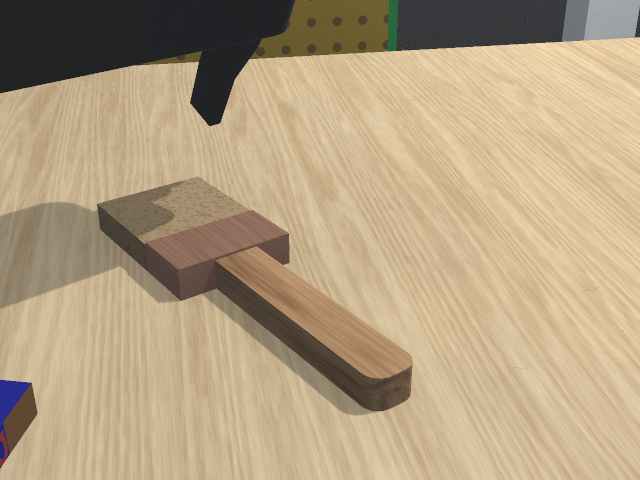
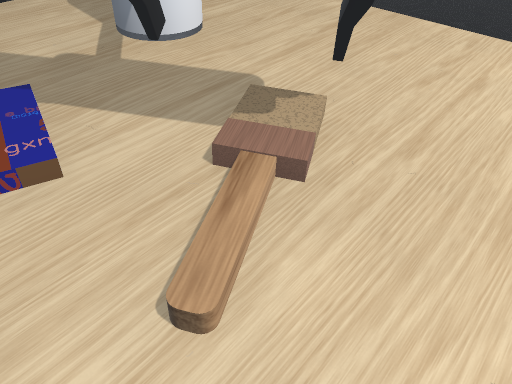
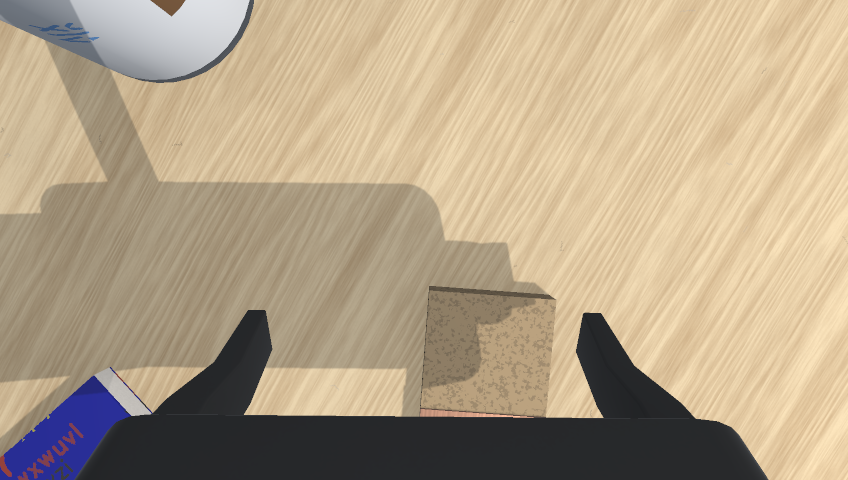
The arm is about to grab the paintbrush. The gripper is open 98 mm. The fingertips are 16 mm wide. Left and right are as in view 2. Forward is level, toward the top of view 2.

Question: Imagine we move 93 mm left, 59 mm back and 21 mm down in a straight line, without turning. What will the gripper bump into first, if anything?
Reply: Nothing
